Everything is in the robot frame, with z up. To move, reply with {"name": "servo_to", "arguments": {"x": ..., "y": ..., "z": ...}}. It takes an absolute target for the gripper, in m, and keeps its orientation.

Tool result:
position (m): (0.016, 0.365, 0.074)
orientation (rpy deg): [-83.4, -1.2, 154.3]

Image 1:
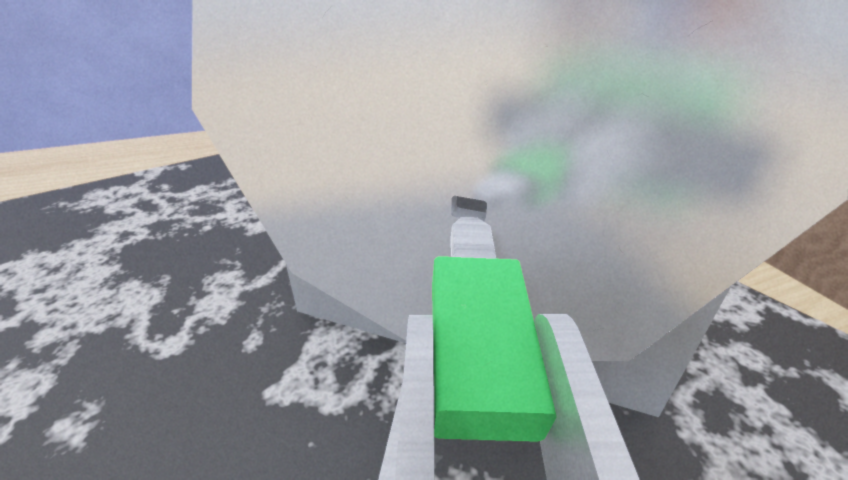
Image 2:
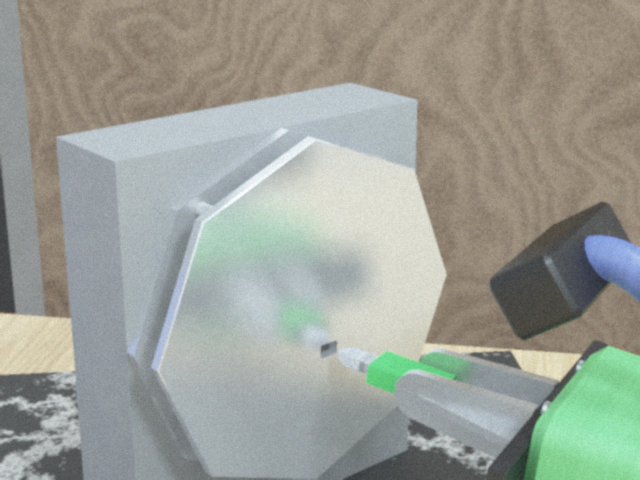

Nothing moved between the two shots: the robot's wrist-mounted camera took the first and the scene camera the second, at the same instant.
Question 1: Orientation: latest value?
[-83.4, -1.2, 154.3]
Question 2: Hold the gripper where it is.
{"name": "servo_to", "arguments": {"x": 0.016, "y": 0.365, "z": 0.074}}
